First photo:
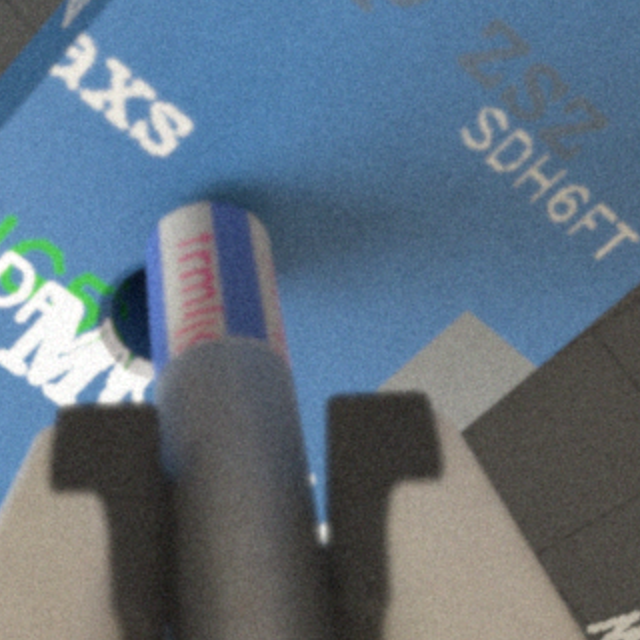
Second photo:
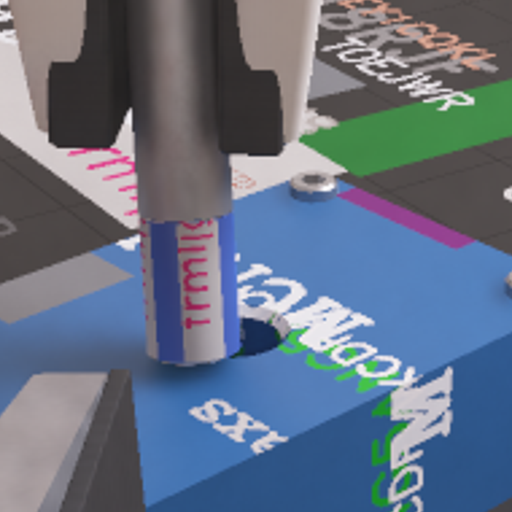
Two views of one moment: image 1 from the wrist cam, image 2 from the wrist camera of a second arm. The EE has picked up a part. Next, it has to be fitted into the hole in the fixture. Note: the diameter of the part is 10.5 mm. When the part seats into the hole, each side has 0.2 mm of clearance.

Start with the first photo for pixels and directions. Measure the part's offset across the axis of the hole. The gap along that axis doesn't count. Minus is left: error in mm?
3.3 mm
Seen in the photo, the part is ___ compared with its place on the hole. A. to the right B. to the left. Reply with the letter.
A
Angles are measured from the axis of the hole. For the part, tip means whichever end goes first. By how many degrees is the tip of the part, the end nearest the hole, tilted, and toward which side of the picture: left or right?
3° to the left
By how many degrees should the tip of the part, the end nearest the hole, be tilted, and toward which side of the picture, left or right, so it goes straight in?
3° to the right
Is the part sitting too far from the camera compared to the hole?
No
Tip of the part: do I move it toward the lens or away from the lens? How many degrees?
Away from the lens, 13°
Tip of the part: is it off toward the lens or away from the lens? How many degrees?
Toward the lens, 13°
